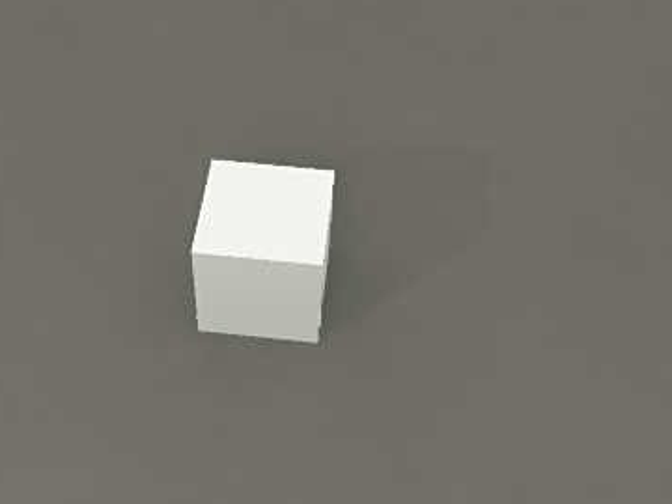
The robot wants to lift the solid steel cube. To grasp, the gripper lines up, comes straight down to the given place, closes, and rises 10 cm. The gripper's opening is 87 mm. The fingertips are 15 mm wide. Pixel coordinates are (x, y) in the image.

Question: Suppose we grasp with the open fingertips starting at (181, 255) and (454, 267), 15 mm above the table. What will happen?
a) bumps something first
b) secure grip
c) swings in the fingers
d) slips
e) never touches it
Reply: b
